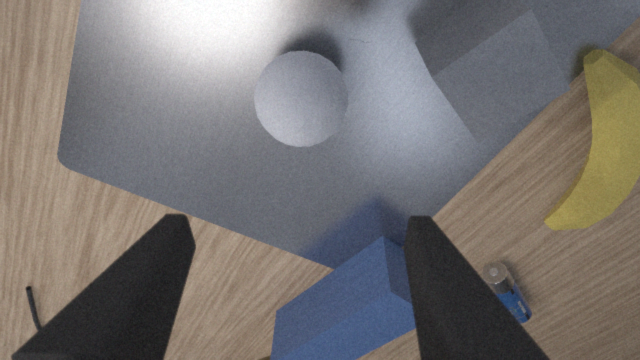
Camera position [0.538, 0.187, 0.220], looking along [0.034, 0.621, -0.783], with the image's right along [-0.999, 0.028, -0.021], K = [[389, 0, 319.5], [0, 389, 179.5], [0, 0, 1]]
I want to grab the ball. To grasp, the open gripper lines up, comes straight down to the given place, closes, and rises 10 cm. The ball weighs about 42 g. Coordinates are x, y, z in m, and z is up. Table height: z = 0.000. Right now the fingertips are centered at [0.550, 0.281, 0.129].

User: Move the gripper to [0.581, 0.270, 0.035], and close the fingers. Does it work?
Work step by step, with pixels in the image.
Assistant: Open fingertips: [179, 81] and [319, 81]
Their height above the table: 0.035 m
Way in: a finger hits the ball at [319, 104].
Answer: No.
